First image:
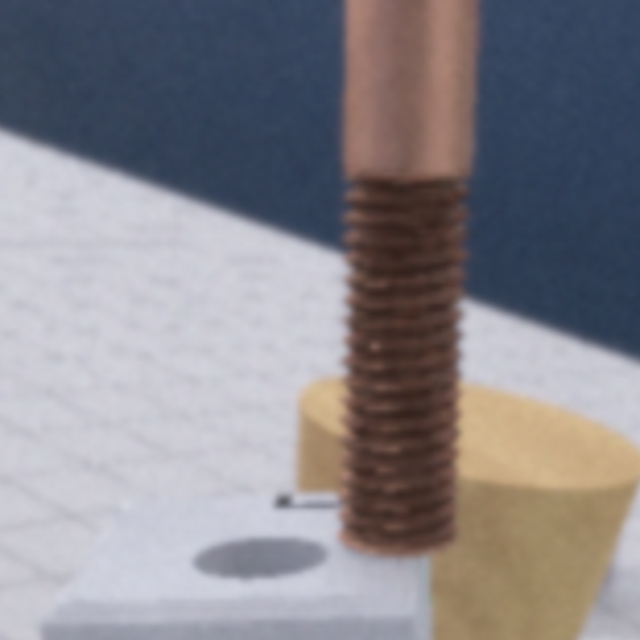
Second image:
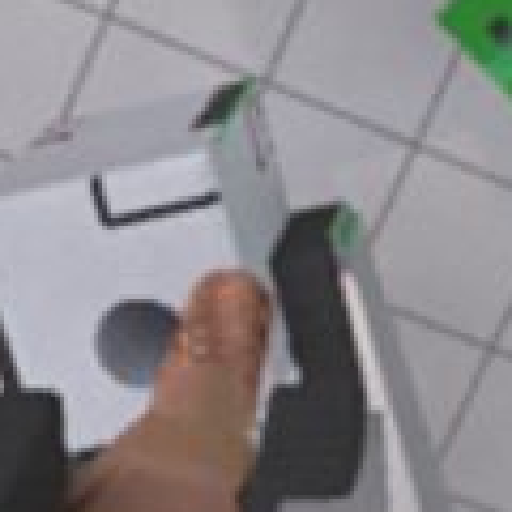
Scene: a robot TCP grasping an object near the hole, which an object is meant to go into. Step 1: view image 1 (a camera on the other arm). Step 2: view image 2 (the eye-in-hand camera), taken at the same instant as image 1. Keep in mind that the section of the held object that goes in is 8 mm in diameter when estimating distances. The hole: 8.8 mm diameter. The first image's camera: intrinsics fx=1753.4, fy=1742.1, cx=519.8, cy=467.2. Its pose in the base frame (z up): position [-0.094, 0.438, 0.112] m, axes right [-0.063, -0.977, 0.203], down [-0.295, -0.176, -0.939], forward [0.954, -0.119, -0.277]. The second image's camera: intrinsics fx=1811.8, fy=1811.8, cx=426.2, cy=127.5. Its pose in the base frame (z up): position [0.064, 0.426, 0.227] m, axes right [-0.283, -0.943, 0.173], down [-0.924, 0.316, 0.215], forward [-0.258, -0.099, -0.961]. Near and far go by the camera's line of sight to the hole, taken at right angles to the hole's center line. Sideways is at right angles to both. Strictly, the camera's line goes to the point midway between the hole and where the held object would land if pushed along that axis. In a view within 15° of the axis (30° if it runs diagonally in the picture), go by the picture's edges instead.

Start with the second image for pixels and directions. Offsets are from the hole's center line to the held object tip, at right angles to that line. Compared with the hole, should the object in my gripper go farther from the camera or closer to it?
It should go farther from the camera.
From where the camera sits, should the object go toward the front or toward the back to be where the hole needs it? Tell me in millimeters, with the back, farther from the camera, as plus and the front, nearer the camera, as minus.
+6.8 mm
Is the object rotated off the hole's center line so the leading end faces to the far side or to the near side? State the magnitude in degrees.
Far side, 3°
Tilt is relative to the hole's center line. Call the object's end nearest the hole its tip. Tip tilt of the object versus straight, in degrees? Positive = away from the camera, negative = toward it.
+3°
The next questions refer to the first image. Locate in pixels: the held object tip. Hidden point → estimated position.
(396, 540)
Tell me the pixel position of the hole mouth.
(261, 557)
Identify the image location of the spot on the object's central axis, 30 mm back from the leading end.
(410, 69)
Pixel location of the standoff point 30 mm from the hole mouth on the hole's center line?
(231, 79)
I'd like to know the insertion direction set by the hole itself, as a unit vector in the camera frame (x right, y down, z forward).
[0.02, 0.96, 0.26]
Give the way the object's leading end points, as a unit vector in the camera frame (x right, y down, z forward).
[-0.05, 0.97, 0.26]
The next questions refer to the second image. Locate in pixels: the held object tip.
(230, 308)
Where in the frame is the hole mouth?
(143, 344)
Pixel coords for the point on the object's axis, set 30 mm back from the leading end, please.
(192, 445)
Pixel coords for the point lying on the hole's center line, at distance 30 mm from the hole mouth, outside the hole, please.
(60, 494)
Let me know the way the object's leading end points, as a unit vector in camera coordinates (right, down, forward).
[-0.01, -0.23, 0.97]
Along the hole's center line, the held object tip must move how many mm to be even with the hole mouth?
0.4 mm
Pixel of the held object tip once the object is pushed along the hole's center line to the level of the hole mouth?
(231, 307)
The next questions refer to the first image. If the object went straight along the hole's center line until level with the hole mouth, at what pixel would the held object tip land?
(396, 546)
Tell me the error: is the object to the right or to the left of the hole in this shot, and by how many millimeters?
To the right, 8.7 millimeters
